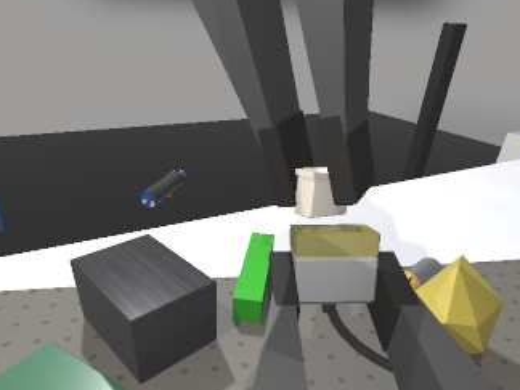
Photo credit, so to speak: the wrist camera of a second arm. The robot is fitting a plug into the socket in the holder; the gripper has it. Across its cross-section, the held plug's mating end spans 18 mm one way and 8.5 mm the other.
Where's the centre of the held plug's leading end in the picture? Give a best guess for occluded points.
(320, 213)
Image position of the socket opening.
(332, 229)
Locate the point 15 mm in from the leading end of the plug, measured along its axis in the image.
(326, 170)
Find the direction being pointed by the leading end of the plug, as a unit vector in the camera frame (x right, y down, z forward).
[-0.07, 0.93, 0.36]
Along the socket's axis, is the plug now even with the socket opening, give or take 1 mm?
no
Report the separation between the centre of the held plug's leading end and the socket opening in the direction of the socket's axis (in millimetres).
4.2 mm
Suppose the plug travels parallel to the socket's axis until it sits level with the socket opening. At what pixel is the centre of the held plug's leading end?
(319, 225)
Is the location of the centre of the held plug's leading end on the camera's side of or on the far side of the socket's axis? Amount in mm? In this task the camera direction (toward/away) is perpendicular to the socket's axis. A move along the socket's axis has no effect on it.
Can't tell exactly from this view: somewhere between 3.0 mm to the far side and 15.0 mm to the far side. I'd look again from closer, or from another side.
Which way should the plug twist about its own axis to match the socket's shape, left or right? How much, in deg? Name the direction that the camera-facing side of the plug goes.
left, 32°
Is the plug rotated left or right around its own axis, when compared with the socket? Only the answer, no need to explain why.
right
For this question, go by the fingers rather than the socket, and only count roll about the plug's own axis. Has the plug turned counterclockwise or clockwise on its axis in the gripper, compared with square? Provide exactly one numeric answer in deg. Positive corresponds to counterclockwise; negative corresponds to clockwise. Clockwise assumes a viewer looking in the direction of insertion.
-20
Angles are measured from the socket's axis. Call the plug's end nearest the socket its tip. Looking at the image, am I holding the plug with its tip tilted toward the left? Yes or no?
Yes
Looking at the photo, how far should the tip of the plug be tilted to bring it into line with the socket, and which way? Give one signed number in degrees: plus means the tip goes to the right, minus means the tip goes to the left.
5°
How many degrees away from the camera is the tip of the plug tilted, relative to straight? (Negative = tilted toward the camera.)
4°
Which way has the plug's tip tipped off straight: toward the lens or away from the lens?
Away from the lens, by 4°.
